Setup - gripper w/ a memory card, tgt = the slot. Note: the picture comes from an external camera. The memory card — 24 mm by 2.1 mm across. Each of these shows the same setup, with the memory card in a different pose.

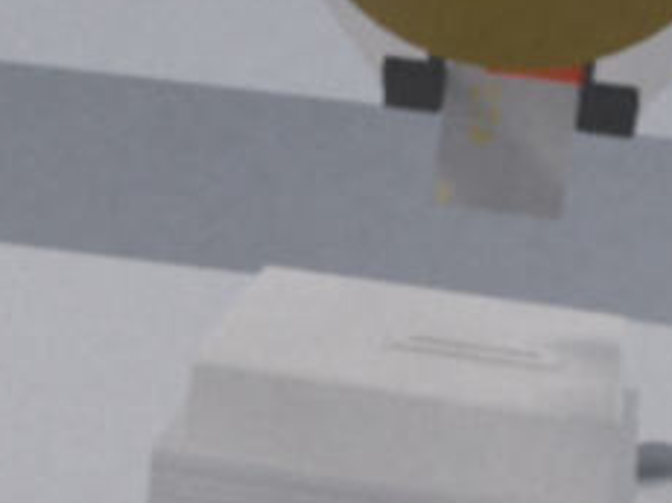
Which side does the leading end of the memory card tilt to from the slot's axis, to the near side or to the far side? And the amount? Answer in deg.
0°
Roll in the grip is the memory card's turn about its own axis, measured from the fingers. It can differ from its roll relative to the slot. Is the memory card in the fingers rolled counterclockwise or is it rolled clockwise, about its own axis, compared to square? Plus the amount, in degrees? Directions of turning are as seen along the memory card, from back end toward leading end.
0°
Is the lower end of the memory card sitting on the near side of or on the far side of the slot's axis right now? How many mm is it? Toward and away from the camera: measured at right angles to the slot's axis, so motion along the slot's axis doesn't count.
0.0 mm

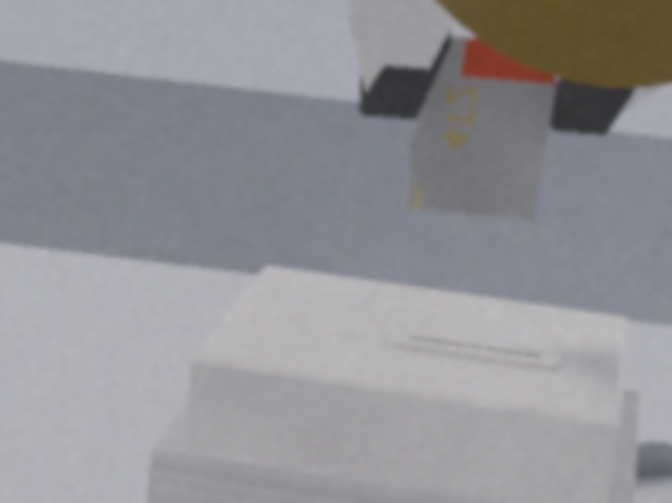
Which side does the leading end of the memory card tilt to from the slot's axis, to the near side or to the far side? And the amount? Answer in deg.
3° to the far side
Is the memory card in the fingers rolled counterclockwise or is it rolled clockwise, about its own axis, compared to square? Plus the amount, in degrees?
0°
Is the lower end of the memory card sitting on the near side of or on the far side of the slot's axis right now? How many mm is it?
3.3 mm to the near side

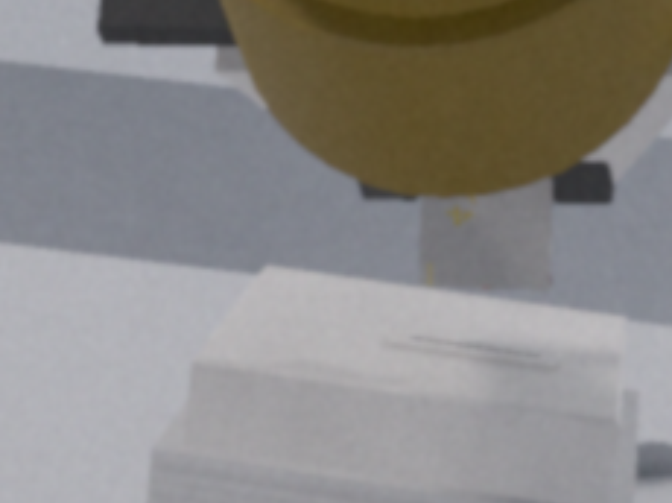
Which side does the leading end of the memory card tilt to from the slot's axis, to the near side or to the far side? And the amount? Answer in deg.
3° to the far side
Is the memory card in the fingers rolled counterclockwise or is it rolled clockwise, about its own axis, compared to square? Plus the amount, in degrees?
0°
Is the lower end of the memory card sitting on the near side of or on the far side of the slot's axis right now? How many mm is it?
2.3 mm to the near side

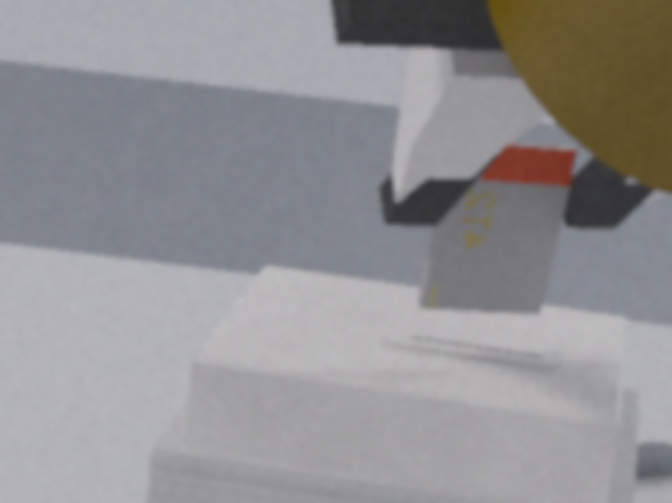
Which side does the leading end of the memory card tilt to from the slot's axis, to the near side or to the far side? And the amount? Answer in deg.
4° to the far side
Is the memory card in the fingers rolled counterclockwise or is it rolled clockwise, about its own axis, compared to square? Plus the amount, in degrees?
0°
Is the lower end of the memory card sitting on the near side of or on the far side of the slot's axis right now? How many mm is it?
5.4 mm to the near side

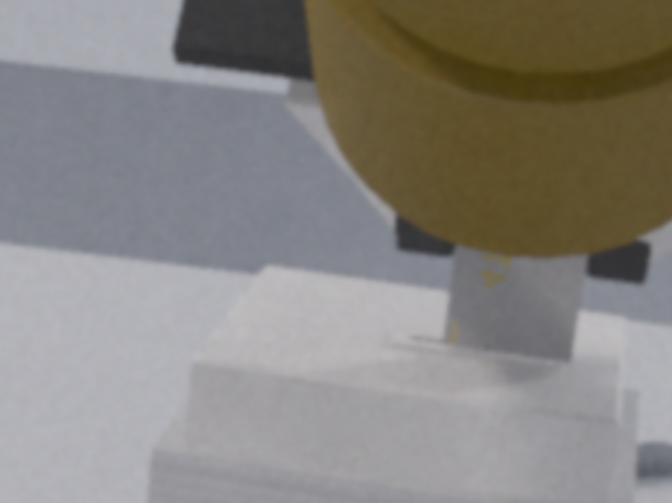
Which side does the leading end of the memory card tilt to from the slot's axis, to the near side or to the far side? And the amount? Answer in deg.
0°
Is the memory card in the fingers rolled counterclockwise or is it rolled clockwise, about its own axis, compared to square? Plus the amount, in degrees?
0°
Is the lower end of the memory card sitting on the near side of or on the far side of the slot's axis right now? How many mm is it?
4.8 mm to the near side

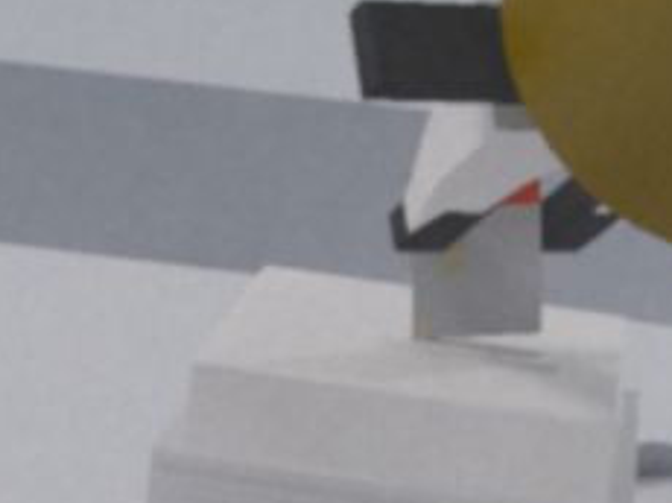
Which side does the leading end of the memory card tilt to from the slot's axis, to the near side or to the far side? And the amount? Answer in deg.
3° to the far side
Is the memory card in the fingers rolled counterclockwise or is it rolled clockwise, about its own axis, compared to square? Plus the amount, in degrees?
22° clockwise
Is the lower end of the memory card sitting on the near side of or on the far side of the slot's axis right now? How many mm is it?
0.1 mm to the near side
